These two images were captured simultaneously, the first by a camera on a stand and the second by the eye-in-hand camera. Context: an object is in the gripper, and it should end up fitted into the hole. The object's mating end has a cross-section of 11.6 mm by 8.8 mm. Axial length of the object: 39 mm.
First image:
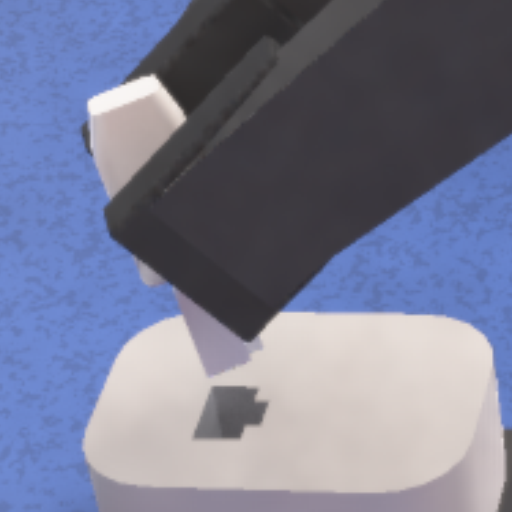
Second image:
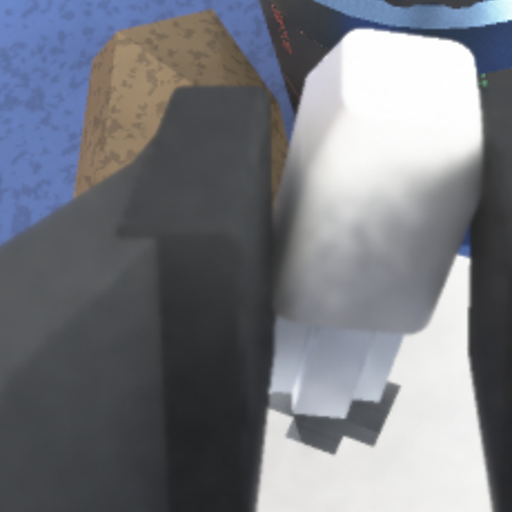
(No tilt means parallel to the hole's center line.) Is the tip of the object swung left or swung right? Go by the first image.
It's swung right.

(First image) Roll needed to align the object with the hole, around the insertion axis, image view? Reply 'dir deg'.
cw 24

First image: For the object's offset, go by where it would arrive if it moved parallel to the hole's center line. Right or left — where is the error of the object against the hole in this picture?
Right

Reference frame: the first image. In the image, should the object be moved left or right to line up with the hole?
Left

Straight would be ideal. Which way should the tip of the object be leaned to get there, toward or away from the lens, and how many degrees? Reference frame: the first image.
Away from the lens, 17°
